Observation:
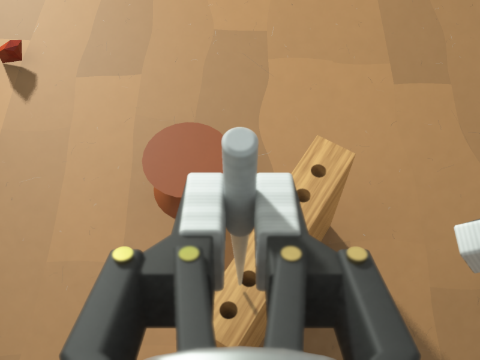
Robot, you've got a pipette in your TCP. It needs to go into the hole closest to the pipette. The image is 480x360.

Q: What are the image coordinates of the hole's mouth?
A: x=248, y=278

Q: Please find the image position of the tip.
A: x=240, y=283

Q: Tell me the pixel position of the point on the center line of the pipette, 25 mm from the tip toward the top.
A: x=240, y=258

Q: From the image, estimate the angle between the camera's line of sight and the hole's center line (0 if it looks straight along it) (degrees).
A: 21

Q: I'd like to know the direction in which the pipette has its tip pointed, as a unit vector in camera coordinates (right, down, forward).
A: [0.00, 0.53, 0.85]

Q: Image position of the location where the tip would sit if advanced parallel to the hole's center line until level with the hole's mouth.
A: x=239, y=285

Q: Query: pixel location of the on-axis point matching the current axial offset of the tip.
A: x=249, y=277

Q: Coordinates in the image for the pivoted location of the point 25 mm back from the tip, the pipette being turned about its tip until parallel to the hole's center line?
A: x=240, y=258

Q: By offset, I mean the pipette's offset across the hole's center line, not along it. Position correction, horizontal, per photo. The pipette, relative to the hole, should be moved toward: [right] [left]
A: Right

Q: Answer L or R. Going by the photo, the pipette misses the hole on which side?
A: L

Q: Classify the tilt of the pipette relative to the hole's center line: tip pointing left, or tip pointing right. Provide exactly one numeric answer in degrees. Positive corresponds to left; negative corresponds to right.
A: -1

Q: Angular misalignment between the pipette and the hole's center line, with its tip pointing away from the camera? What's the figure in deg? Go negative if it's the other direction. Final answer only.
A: 0

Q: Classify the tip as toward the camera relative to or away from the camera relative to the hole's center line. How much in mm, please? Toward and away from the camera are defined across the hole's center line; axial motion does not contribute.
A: 3 mm toward

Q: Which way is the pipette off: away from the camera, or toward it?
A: toward
